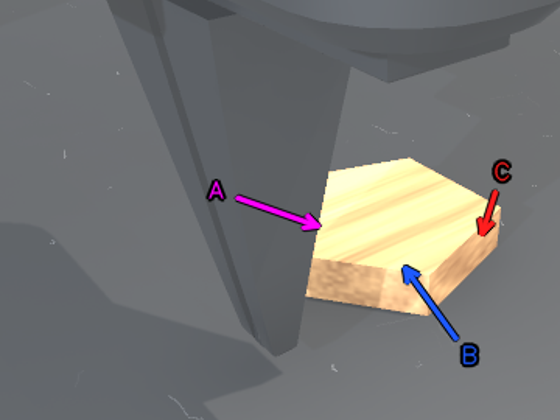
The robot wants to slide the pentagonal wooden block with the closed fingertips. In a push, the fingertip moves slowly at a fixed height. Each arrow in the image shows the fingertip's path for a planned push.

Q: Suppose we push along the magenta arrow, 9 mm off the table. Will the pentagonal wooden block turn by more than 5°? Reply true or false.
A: true
